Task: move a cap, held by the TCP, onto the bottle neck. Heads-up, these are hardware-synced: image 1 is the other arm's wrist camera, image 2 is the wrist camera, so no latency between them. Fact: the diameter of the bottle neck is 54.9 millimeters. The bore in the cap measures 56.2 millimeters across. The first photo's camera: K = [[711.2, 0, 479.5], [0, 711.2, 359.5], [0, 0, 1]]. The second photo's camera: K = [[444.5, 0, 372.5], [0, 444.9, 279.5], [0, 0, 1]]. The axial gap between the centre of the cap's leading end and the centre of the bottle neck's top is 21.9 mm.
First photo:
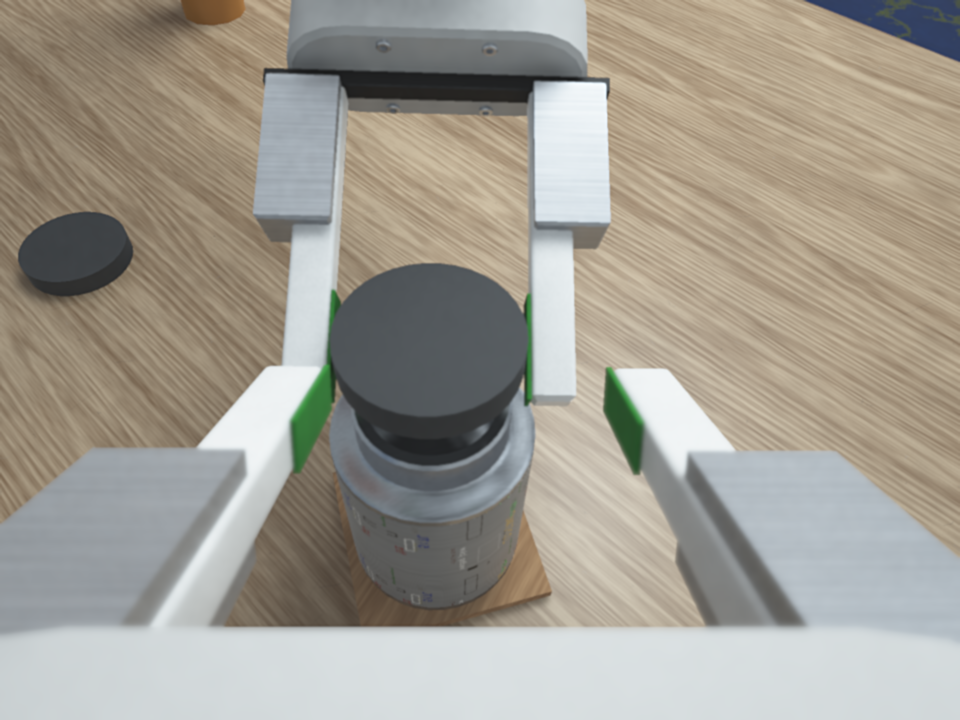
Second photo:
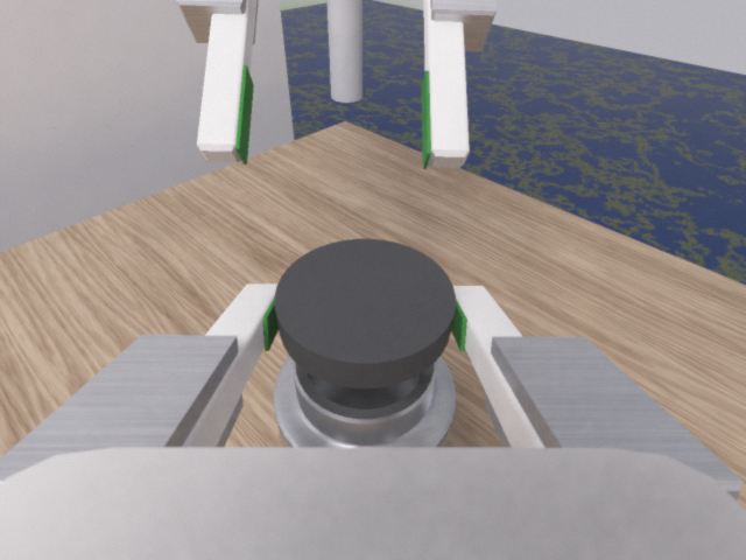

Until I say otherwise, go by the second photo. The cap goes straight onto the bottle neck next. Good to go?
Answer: Yes. It's lined up and straight, so slide it straight on.

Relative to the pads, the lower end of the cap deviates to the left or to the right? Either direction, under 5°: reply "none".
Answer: none

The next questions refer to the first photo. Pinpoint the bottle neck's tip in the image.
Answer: (432, 397)

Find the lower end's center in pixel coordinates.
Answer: (430, 358)

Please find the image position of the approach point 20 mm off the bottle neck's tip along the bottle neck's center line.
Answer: (430, 361)

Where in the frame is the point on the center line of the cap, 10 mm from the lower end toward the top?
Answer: (429, 337)

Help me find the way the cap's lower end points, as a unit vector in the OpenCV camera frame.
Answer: [-0.03, 0.61, 0.79]

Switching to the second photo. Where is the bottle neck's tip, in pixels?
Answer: (365, 357)

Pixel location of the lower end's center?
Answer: (365, 317)

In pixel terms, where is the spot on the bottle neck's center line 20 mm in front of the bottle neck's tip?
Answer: (365, 321)

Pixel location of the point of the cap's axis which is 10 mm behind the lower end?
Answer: (365, 296)

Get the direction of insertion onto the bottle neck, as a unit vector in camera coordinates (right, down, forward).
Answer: [-0.02, 0.75, 0.66]

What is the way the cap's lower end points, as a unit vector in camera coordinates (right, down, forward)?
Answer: [-0.02, 0.75, 0.66]

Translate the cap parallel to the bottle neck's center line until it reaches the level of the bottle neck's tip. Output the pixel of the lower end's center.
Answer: (365, 357)

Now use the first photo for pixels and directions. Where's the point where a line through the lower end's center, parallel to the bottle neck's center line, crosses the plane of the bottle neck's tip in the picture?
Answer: (432, 397)
